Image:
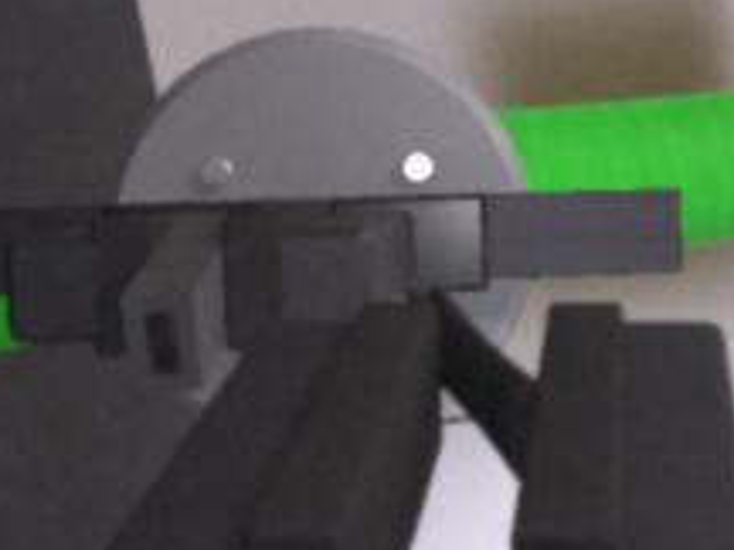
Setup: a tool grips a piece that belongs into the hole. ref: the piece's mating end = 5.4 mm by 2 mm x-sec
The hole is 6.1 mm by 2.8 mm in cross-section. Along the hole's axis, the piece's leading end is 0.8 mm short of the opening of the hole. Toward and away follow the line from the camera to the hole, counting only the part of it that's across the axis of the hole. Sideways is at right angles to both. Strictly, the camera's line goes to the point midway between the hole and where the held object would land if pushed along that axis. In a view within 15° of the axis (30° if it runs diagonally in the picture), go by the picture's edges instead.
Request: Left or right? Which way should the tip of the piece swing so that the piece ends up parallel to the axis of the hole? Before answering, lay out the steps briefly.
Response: Tip at [417, 310]
20 mm back along its center line: [492, 394]
If it were straight, that would be at [404, 409]
The difference has a component of 78.5 px right
At about 12.91 px/mm, that's 78.5 / 12.91 = 6.1 mm
Its back end leans asin(6.1 / 20) = 18° that way, so its tip points left
=> right
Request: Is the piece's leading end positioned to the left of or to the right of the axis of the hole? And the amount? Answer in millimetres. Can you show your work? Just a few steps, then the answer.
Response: Tip at [417, 310], hole at [162, 344]
Gap along the axis ≈ 0.8 mm
Pushed straight in, it lands at [417, 307]
Its miss has a component of 227.3 px right
Scale that way ≈ 11.26 px/mm
Offset = 227.3 / 11.26 = 20.2 mm
=> right, 20.2 mm
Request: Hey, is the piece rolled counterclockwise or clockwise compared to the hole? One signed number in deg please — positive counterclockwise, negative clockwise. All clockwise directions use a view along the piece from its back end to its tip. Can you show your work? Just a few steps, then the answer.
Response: Across its tip, its midline runs from [406, 312] to [428, 308]
Matched to the hole, that would run from [406, 312] to [428, 308]
So it's rolled about 0°
=> 0
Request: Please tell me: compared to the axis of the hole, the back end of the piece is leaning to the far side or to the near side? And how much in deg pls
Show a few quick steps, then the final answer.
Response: Tip at [417, 310]
20 mm back along its center line: [492, 394]
If it were straight, that would be at [404, 409]
The difference has a component of 34.6 px to the near side
At about 11.96 px/mm, that's 34.6 / 11.96 = 2.9 mm
Its back end leans asin(2.9 / 20) = 8° that way, so its tip points to the far side
=> near side, 8°
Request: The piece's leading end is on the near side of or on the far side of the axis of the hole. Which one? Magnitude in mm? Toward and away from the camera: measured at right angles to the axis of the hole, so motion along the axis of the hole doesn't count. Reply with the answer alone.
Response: near side, 11.2 mm
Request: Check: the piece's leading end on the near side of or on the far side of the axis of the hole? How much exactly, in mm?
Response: near side, 11.2 mm
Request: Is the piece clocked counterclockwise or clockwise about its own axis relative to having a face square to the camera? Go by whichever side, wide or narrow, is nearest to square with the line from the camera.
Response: clockwise
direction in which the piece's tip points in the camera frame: [-0.44, -0.26, 0.86]
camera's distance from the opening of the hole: 12.4 cm
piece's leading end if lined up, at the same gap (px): [160, 347]
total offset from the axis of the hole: 23.1 mm
